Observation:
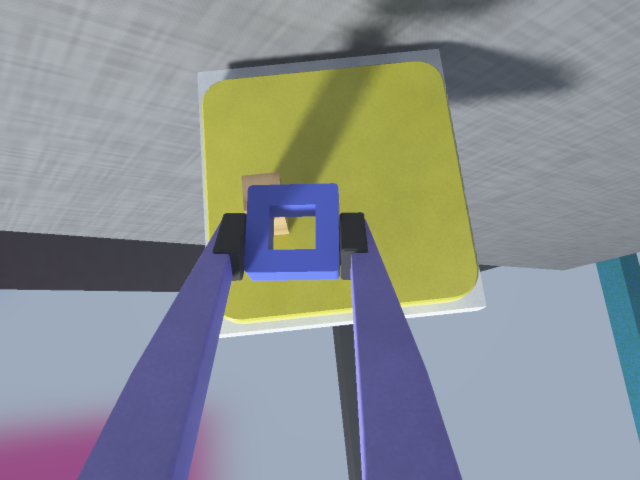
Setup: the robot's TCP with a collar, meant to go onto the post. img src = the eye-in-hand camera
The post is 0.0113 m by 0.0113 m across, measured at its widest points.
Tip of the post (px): [261, 191]
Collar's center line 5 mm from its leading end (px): [293, 231]
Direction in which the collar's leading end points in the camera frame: [0.06, 0.32, 0.95]
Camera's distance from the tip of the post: 16.1 cm
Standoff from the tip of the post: 7 mm
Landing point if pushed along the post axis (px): [297, 244]
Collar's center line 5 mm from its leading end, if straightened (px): [294, 232]

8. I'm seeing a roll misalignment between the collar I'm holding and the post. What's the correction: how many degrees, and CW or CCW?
6° CCW

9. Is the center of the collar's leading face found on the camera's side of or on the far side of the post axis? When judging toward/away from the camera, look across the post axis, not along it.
Camera's side

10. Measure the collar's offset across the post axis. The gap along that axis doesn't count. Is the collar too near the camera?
Yes

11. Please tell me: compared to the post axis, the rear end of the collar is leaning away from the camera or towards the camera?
Away

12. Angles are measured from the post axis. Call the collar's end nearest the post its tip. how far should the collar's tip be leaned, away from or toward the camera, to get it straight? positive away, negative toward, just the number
+4°

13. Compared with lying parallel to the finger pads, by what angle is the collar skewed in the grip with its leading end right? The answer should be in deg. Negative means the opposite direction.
3

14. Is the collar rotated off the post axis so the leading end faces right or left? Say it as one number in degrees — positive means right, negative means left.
2
